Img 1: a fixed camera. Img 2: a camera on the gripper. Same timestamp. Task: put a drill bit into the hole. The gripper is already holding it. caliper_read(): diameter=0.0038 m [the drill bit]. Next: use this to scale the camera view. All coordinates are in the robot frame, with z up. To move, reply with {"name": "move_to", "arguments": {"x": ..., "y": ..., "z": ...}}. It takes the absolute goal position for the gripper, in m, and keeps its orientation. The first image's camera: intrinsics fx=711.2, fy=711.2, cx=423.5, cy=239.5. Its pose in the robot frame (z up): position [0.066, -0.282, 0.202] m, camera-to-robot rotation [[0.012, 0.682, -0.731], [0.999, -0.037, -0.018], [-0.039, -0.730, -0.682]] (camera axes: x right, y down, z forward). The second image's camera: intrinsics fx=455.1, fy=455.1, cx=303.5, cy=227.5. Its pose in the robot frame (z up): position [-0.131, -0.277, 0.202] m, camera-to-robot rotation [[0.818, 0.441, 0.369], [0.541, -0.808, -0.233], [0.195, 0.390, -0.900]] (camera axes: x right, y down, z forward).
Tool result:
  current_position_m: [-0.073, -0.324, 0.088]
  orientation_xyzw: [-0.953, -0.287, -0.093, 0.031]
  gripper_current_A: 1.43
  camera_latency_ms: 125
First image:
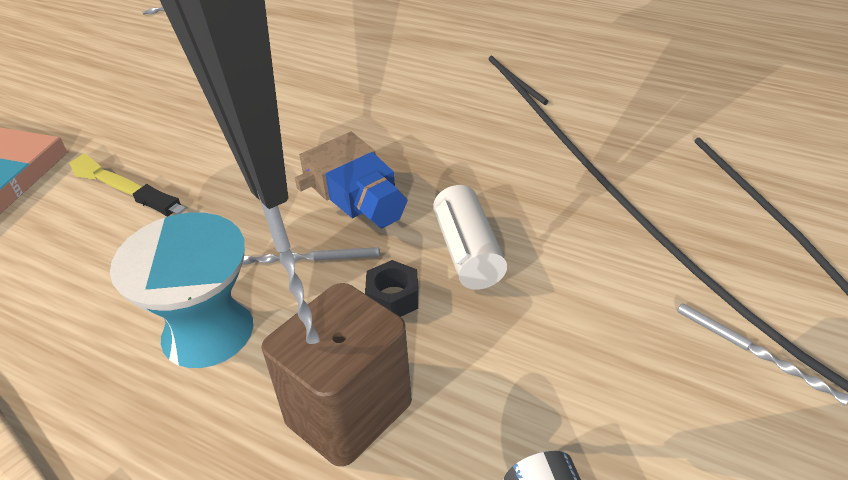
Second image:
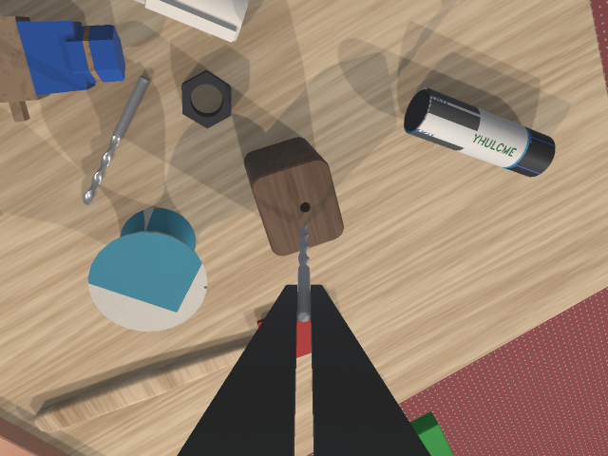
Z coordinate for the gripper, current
0.088
